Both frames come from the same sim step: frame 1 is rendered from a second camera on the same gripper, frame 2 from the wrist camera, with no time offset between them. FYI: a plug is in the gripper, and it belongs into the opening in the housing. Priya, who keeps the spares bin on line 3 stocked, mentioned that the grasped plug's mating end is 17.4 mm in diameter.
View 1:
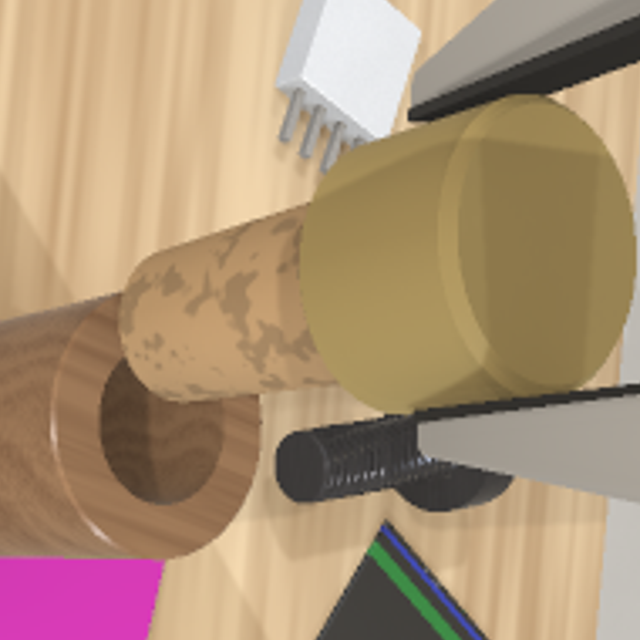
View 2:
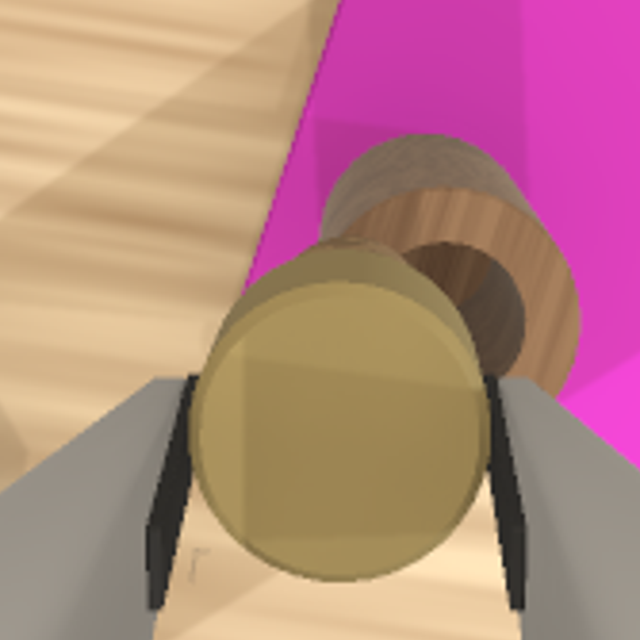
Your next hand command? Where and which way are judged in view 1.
Shift the plug 10.2 mm toward the bottom of the picture and 2.9 mm toward the viewer. Then guide it straight in.
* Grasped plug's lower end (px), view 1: (179, 325)
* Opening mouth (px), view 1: (163, 423)
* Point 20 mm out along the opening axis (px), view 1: (300, 408)
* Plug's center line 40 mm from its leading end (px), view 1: (503, 255)
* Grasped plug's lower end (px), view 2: (348, 311)
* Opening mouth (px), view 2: (445, 322)
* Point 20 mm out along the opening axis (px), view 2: (456, 370)
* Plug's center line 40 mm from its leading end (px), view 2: (340, 420)
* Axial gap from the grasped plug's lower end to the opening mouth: 1.2 mm
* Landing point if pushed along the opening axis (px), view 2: (348, 309)
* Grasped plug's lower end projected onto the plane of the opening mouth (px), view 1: (171, 327)
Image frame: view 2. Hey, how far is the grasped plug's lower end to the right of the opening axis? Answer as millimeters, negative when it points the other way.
-10.4
